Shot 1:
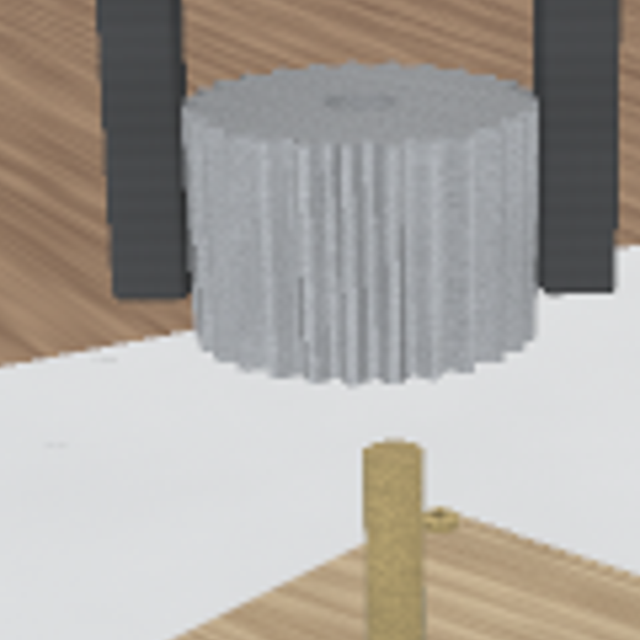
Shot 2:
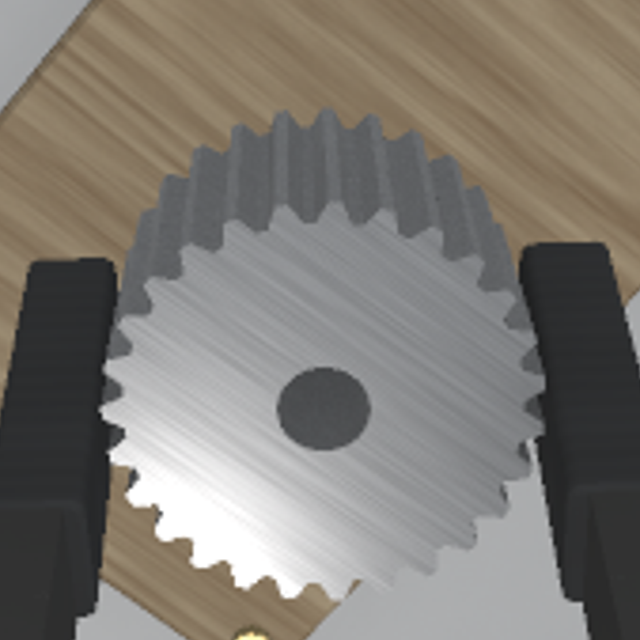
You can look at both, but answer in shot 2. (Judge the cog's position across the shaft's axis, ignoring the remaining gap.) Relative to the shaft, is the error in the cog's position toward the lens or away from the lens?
Toward the lens
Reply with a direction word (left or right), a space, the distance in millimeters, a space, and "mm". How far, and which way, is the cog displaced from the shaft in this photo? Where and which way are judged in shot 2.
right 2.6 mm
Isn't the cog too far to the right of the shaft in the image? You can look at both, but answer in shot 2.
Yes
